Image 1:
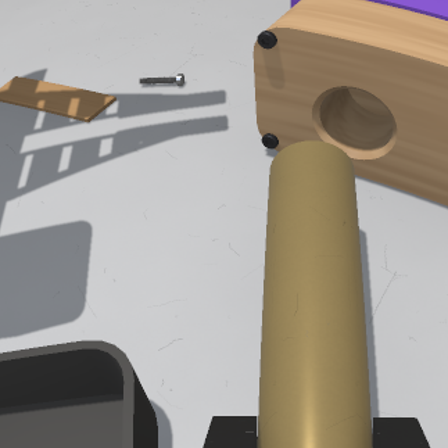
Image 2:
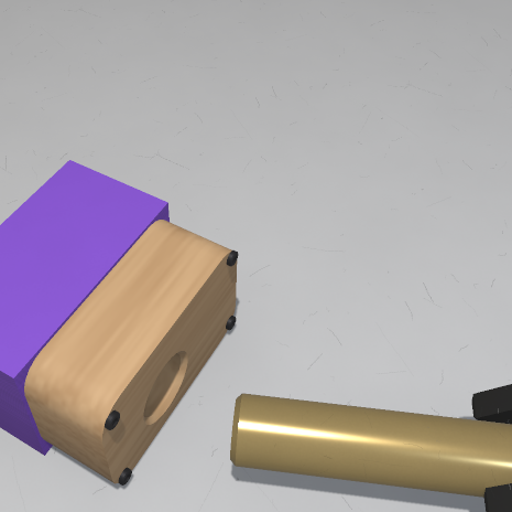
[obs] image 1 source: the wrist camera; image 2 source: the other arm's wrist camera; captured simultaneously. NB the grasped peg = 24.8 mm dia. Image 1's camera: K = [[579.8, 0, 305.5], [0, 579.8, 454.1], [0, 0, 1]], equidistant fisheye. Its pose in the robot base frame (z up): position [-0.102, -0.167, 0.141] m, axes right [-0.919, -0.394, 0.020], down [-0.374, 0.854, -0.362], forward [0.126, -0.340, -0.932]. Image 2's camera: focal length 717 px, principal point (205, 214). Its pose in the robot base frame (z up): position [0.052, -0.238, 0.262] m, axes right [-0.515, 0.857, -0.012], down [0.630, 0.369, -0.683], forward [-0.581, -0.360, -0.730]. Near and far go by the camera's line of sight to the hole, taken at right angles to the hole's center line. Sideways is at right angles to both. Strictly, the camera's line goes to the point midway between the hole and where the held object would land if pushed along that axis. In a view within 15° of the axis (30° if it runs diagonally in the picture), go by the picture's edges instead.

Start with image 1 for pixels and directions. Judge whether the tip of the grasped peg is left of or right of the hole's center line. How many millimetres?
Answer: 2.9 mm left
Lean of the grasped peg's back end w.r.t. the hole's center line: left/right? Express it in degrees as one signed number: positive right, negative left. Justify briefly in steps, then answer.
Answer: Tip at (311, 168)
50 mm back along its center line: (313, 301)
If it were straight, that would be at (233, 287)
The difference has a component of 73.9 px right
At about 4.03 px/mm, that's 73.9 / 4.03 = 18.3 mm
Its back end leans asin(18.3 / 50) = 21° that way, so its tip points left
=> 21
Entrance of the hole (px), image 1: (353, 124)
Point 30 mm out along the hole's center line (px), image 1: (318, 175)
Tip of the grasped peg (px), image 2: (233, 428)
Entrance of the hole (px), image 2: (166, 387)
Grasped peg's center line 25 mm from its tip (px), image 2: (304, 437)
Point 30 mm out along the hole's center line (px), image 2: (237, 426)
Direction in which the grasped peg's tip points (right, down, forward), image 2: [-0.99, -0.09, 0.10]
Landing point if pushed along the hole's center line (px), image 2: (162, 389)
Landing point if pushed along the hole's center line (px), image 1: (347, 117)
